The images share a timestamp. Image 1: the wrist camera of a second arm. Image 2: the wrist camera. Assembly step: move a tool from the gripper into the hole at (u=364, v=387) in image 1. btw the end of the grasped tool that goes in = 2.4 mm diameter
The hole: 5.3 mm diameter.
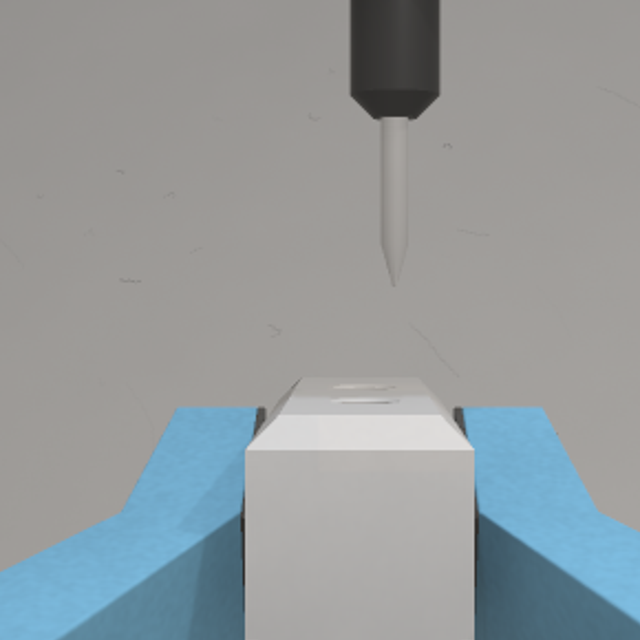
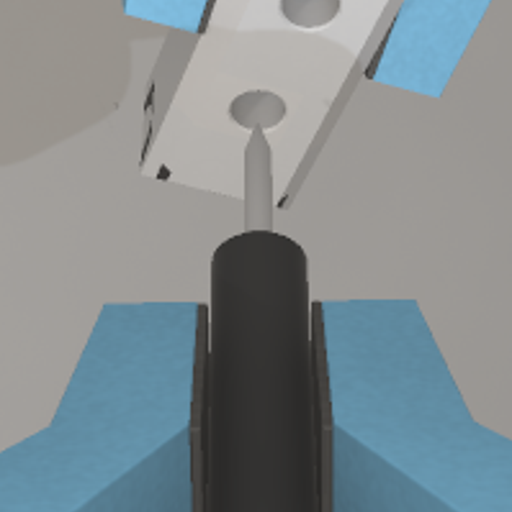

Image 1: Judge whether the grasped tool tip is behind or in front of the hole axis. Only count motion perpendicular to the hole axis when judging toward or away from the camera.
In front

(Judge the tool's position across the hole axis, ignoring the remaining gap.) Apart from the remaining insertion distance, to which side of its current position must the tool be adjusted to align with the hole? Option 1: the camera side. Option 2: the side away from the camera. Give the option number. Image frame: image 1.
2

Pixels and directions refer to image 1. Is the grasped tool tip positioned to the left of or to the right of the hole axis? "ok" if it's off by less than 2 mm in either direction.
Right

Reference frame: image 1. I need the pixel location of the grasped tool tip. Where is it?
(394, 286)

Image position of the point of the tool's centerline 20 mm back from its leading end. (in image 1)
(395, 56)

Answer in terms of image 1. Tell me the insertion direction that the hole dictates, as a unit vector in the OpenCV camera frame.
[0.00, 1.00, 0.02]

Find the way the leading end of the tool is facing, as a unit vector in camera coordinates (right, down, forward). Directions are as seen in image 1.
[0.00, 1.00, 0.02]

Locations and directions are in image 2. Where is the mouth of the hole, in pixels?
(258, 112)

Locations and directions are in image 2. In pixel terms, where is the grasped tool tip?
(257, 124)

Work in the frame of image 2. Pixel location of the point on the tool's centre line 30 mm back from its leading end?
(261, 397)

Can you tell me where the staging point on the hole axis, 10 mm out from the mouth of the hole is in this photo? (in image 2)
(259, 185)

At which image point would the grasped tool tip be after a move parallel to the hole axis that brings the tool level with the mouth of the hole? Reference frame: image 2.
(256, 56)

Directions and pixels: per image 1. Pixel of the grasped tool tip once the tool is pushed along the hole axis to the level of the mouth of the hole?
(394, 393)

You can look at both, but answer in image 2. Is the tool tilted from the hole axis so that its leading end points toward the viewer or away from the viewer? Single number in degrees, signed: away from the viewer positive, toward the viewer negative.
0
